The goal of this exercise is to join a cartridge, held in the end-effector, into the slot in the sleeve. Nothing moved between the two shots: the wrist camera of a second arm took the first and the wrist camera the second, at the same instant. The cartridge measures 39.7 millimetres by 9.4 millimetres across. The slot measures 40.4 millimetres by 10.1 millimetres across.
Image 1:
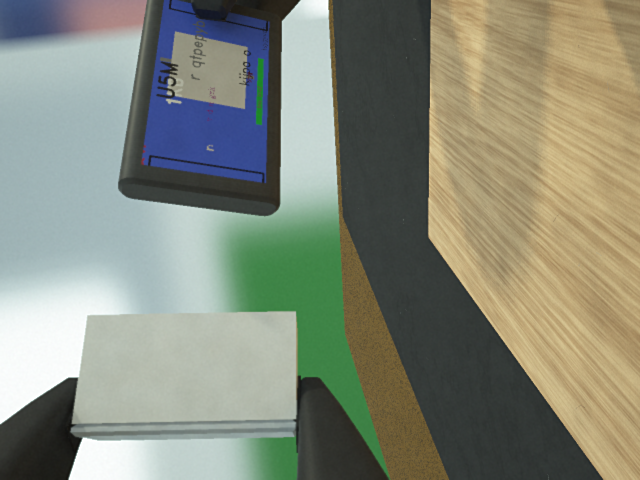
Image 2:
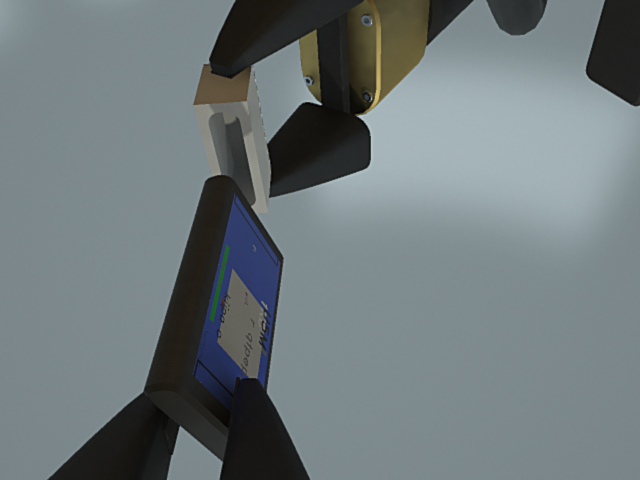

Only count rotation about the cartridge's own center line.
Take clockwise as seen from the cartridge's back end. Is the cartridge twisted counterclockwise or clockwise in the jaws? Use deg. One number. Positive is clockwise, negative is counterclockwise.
-20
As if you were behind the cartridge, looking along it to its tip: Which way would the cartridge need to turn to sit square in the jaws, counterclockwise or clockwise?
clockwise
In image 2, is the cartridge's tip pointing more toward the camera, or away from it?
away
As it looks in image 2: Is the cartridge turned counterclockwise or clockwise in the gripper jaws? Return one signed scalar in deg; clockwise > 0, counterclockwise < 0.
-20
